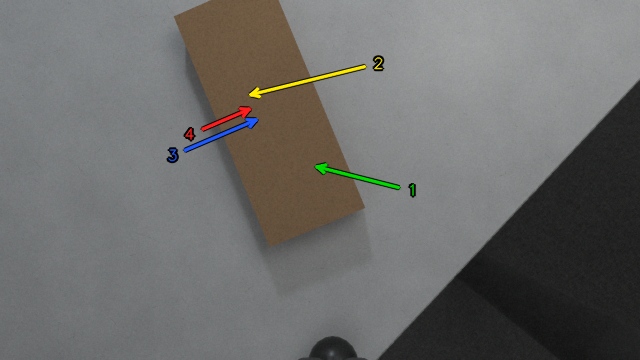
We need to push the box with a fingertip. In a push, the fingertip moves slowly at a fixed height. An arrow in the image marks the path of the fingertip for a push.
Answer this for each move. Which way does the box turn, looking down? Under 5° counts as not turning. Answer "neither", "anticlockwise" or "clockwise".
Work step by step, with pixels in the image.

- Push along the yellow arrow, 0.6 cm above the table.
Center of mass: [271, 113]
Path: [364, 66] to [250, 94]
Looking along the push, its line passes 2.1 cm right of the center of mass.
Pushing on the right turns it counterclockwise.
Answer: anticlockwise
